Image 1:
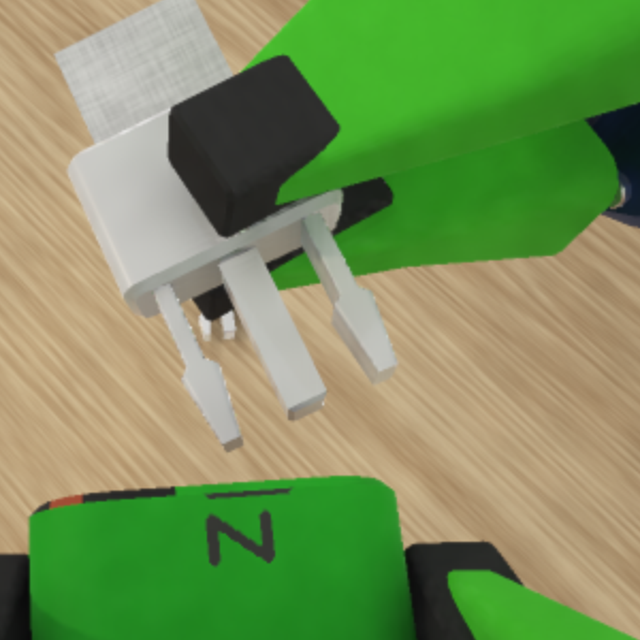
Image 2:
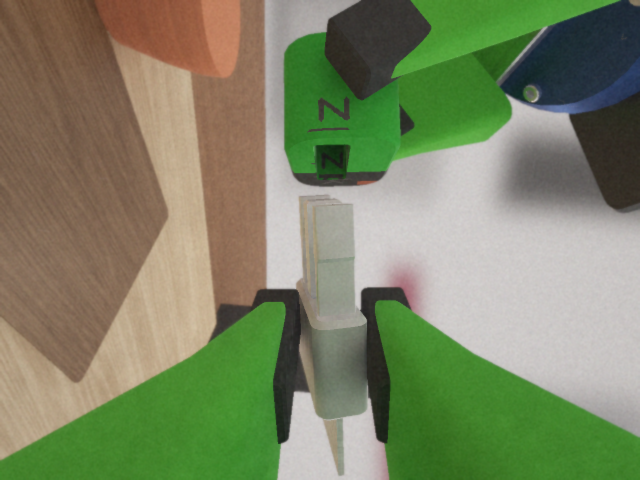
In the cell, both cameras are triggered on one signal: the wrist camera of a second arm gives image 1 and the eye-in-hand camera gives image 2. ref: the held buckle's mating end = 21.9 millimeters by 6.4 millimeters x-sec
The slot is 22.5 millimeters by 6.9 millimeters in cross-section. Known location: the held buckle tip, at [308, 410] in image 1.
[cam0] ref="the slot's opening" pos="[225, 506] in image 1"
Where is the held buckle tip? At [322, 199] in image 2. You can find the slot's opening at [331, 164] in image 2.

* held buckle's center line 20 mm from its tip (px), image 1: [231, 249]
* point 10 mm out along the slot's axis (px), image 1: [216, 410]
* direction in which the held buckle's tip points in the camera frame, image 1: [0.40, 0.90, -0.19]
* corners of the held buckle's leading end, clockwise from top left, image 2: [298, 196], [328, 194], [354, 204], [314, 207]
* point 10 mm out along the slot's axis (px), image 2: [332, 210]
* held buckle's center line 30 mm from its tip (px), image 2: [328, 349]
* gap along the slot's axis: 10 mm
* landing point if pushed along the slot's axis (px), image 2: [321, 147]
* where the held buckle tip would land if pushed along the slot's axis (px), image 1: [320, 503]

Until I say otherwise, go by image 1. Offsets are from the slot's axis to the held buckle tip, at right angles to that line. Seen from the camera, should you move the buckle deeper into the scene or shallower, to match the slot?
Shallower

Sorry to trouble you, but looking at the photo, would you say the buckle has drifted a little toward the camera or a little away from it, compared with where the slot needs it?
away

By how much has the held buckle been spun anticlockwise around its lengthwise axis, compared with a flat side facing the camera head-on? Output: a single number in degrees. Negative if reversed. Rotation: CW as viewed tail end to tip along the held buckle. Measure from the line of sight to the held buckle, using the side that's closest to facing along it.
6

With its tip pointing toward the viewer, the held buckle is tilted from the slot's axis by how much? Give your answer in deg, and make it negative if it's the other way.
-4

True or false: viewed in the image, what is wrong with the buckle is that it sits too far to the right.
True

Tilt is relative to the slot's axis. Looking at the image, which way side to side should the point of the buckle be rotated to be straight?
Left

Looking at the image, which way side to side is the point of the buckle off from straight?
Right

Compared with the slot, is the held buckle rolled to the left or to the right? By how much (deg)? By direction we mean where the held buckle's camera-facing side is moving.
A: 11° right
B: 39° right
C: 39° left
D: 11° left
D

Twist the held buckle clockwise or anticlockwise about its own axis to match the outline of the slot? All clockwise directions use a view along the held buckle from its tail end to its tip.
anticlockwise

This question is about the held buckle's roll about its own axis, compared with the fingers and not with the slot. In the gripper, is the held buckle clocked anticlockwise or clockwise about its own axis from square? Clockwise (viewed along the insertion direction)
clockwise

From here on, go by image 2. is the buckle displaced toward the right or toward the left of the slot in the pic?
toward the left

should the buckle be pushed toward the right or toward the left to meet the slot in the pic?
toward the right
